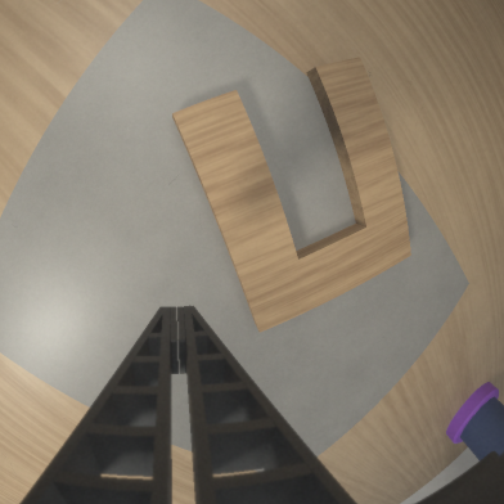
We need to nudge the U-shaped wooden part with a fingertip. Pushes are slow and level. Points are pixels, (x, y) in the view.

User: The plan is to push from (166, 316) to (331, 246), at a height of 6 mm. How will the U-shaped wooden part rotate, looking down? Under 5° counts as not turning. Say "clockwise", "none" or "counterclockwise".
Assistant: counterclockwise
